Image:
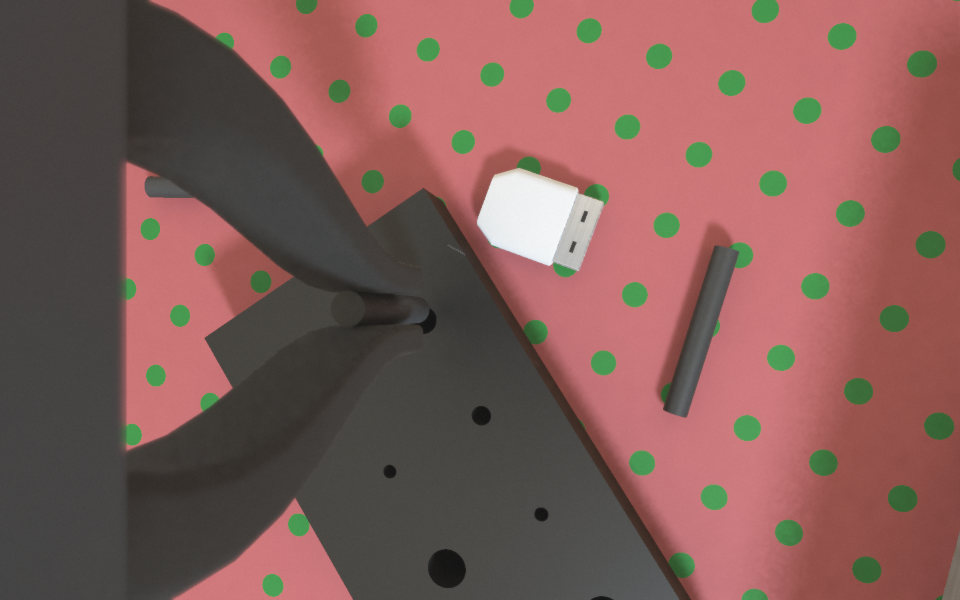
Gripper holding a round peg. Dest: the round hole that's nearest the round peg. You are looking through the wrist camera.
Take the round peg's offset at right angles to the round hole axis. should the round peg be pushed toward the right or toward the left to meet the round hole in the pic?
toward the left

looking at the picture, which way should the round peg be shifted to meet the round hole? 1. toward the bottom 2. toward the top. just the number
1
